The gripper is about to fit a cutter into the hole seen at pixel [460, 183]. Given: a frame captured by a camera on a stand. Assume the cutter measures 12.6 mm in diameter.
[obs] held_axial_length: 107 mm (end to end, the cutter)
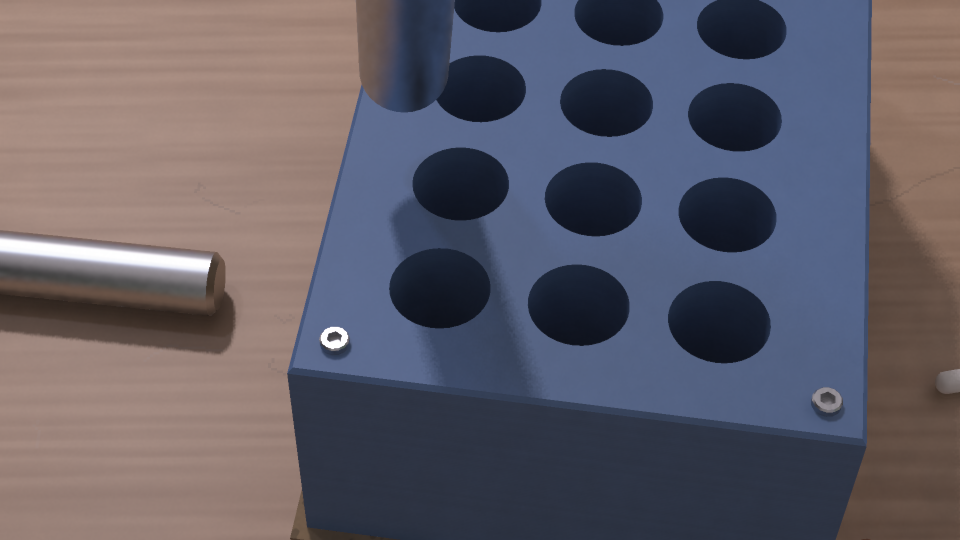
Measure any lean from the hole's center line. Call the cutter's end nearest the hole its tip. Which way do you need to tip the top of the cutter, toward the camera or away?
away
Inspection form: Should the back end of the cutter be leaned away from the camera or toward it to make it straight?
The back end should be leaned 24° away from the camera.
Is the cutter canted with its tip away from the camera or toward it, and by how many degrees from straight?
Tip away from the camera, 24°
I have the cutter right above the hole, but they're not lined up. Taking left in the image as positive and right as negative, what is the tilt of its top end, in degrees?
-2°
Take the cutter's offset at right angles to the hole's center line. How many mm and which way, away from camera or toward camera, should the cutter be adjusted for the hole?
7.4 mm toward the camera.
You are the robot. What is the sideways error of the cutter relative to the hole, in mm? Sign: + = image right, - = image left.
-7.9 mm
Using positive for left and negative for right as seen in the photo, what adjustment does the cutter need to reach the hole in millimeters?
-7.9 mm
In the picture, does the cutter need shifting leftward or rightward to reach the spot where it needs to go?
It needs shifting rightward.
